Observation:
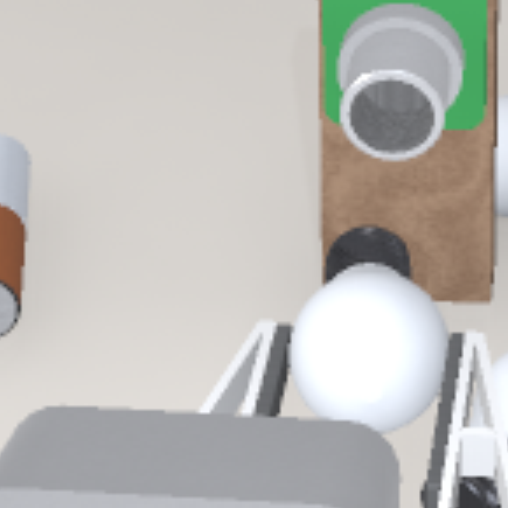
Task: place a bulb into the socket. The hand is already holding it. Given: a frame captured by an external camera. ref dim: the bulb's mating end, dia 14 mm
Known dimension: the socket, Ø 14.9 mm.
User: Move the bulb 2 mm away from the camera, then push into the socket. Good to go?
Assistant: No. That move goes the wrong way. Swing the bulb's rear end 5° left and 8° away from the camera, pivoting on its leading end. Shift the bulb 2 mm toward the camera. Then slide it straight in.
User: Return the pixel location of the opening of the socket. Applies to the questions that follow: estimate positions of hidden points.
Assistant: (391, 116)
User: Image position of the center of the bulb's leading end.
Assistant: (367, 262)
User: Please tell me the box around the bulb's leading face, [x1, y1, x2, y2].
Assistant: [325, 225, 409, 300]
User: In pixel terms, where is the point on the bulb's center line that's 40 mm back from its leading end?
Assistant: (370, 387)
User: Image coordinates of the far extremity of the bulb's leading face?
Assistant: (361, 300)
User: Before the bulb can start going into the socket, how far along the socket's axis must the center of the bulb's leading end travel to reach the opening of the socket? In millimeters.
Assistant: 42 mm
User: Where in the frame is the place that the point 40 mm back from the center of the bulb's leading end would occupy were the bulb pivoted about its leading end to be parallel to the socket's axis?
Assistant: (340, 417)
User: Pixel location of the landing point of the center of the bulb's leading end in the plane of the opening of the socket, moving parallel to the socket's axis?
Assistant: (392, 124)
